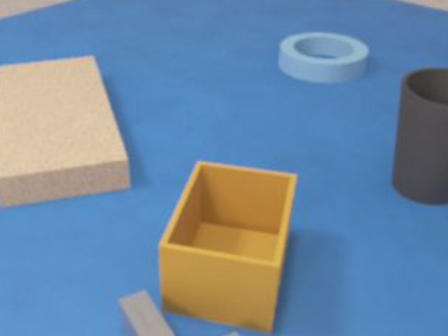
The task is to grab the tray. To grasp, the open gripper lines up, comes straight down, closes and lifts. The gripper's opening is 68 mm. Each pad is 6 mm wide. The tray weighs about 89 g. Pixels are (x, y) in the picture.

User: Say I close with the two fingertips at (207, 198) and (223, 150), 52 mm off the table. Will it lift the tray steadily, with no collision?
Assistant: Yes.
